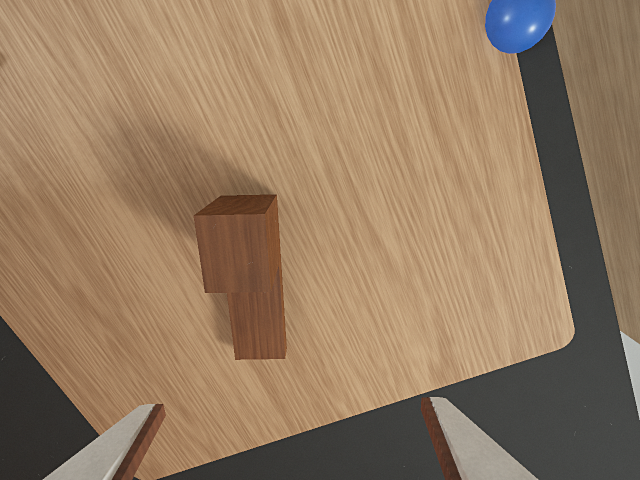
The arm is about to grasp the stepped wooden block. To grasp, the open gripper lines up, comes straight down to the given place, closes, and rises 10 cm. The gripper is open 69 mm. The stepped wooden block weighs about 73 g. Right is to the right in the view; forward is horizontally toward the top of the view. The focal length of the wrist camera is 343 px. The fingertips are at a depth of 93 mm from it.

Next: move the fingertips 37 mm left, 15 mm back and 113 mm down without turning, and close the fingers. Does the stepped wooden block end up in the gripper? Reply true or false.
true

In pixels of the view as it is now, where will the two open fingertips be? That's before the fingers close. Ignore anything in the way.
[187, 278] and [302, 275]
